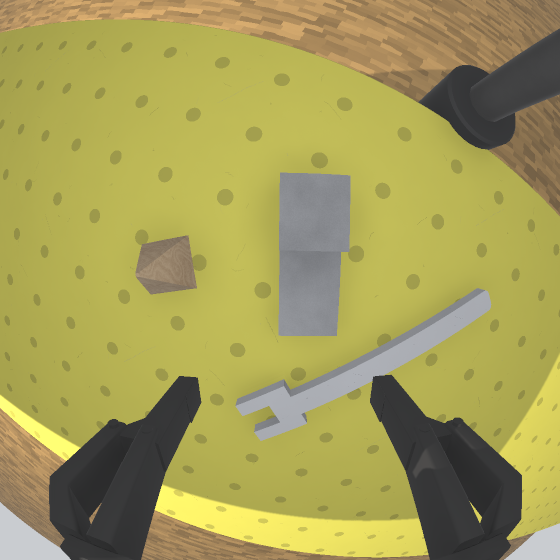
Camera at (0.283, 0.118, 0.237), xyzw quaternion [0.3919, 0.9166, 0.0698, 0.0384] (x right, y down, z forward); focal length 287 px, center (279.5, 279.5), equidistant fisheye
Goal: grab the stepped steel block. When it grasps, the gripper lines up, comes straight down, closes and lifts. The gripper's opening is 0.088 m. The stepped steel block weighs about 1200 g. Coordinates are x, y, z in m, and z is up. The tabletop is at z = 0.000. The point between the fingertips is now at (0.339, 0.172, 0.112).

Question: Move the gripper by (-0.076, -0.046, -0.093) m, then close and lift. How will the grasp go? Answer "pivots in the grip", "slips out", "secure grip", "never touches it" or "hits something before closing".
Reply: secure grip

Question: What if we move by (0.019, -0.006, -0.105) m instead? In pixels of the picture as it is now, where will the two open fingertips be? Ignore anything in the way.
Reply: (214, 336) and (316, 336)

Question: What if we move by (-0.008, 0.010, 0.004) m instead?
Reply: (221, 397) and (395, 392)

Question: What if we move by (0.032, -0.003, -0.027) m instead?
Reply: (179, 394) and (317, 398)

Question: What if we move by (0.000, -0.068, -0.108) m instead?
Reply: (176, 271) and (278, 270)

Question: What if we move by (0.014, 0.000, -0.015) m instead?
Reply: (193, 390) and (346, 391)

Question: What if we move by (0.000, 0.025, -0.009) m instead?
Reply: (239, 409) and (392, 404)

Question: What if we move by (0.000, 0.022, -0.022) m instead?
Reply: (237, 394) and (382, 389)

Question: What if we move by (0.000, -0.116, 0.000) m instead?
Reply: (55, 239) and (196, 227)
